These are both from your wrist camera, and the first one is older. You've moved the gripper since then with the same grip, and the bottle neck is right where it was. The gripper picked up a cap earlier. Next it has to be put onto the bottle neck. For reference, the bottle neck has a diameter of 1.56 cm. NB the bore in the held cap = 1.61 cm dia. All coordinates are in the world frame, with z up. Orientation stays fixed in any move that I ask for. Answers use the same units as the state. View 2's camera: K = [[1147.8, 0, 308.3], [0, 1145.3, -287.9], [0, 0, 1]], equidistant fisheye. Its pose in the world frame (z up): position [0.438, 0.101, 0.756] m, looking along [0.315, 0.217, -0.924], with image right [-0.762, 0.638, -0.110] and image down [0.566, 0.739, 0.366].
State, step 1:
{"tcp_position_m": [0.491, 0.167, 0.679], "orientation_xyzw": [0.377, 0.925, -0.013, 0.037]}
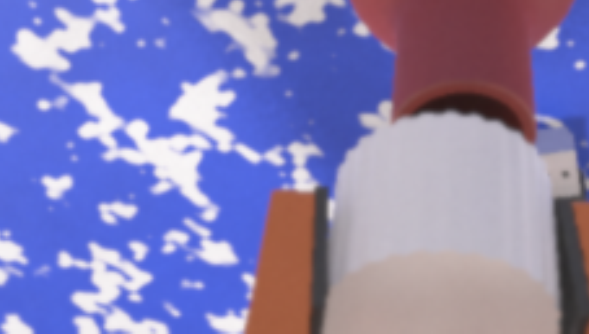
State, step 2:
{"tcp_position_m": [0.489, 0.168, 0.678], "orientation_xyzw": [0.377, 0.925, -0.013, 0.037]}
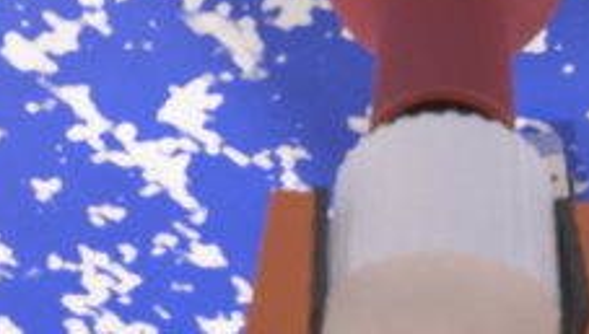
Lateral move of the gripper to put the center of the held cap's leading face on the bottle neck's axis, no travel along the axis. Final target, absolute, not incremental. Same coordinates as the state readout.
[0.489, 0.168, 0.678]
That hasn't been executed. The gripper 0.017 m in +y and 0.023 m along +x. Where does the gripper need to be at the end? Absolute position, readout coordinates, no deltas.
[0.512, 0.185, 0.678]
